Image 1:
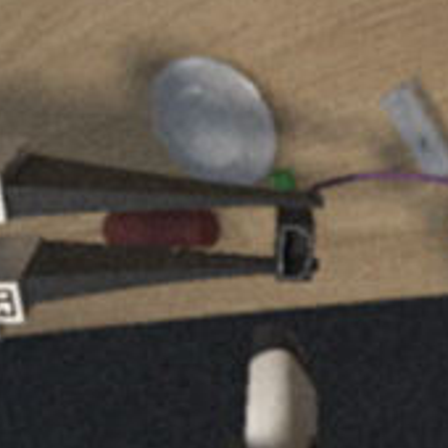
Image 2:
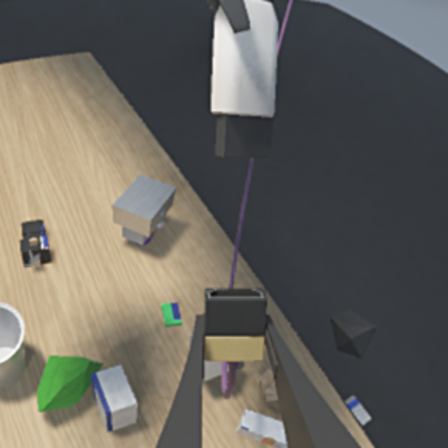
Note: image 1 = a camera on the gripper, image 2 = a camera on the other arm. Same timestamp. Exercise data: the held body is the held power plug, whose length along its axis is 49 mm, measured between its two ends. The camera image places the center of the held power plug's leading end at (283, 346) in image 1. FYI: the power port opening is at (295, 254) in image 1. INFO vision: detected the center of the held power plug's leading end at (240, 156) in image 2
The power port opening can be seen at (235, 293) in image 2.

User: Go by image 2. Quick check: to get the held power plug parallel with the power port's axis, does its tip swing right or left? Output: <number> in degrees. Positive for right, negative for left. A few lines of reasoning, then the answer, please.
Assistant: Tip at (240, 156)
30 mm back along its center line: (245, 60)
If it were straight, that would be at (241, 61)
The difference has a component of 4.3 px right
At about 3.3 px/mm, that's 4.3 / 3.3 = 1.3 mm
Its rear end leans asin(1.3 / 30) = 2° that way, so its tip points left
Final answer: 2
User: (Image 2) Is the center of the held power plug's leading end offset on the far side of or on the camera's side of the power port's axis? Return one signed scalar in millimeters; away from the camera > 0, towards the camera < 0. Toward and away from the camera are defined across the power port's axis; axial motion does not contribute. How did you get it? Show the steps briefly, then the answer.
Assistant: Image 2: tip at (240, 156), power port at (235, 293)
Image 1: tip at (283, 346), power port at (295, 254)
Let g be the gap along the axis, d the offset away from image 2's camera, and s the offset to the right in image 2
s ≈ 1.0 mm
In image 2 it looks 42.0 mm out along the axis: 0.94 g + 0.35 d = 42.0
In image 1 it looks -5.6 mm across the axis (right is positive): 0.97 d - 0.23 s = -5.6
Solving: g = 46.7 mm, d = -5.5 mm
Final answer: -5.5
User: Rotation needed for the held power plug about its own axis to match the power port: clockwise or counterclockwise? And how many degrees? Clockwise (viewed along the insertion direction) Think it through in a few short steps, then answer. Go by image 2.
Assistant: Across its tip, its midline runs from (216, 156) to (262, 156)
Matched to the power port, that would run from (212, 155) to (268, 158)
So it's rolled about 30° counterclockwise
Final answer: 30° clockwise
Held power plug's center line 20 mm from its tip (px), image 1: (283, 399)
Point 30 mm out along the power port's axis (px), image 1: (301, 308)
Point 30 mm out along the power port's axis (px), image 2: (236, 207)
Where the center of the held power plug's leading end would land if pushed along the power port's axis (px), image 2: (237, 299)
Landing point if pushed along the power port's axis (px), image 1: (277, 255)
